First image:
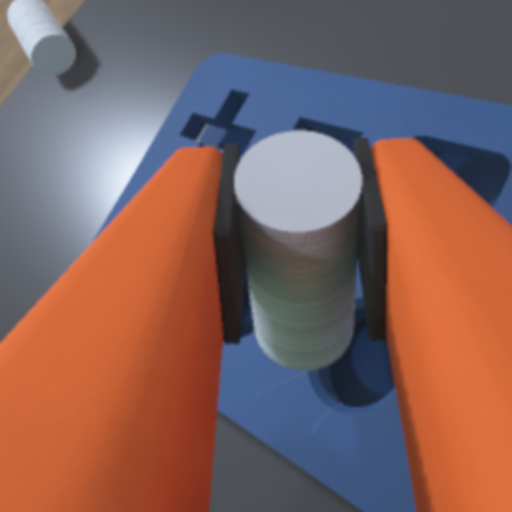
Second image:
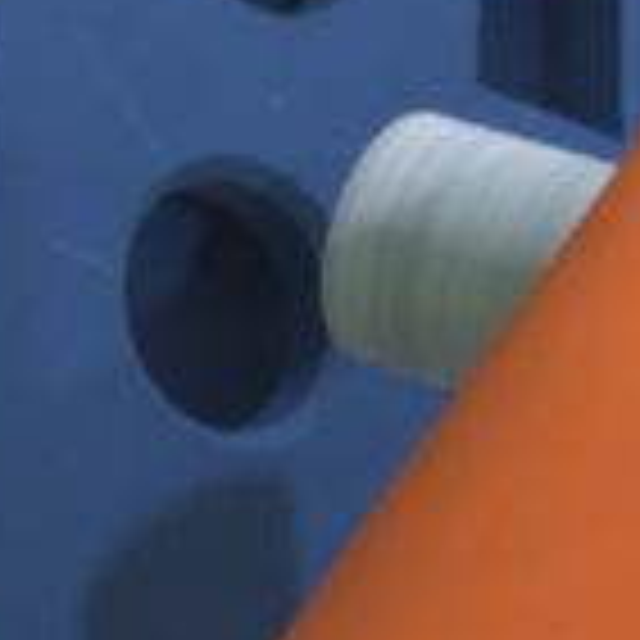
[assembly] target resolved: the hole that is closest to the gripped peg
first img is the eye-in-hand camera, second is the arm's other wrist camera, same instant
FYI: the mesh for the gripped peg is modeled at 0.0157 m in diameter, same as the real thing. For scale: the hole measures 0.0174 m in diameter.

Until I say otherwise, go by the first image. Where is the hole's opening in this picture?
[357, 353]
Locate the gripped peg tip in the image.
[303, 323]
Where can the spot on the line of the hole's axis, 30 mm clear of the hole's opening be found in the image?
[258, 289]
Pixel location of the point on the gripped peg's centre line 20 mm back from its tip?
[300, 256]
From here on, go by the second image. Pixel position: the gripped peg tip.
[396, 235]
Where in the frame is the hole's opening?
[245, 300]
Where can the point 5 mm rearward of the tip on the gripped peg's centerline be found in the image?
[465, 257]
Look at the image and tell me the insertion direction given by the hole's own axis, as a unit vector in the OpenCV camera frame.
[-0.79, 0.22, 0.58]
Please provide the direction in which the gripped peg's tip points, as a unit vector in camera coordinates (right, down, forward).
[-0.90, -0.25, 0.35]
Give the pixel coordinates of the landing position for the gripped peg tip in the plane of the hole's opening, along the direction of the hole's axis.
[240, 278]
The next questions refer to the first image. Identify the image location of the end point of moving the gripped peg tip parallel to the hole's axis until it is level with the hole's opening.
[349, 352]
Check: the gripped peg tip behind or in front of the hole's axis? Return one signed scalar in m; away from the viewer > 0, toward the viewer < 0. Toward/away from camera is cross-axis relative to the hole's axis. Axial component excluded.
0.0014
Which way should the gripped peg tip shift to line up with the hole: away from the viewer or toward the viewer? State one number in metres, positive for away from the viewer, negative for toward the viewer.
-0.0014
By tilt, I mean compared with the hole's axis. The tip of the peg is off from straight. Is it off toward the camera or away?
away
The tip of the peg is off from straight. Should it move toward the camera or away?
toward
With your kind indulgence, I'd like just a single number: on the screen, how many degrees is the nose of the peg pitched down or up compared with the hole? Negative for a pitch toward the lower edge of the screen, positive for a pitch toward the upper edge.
-23°
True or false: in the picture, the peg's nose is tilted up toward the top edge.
False
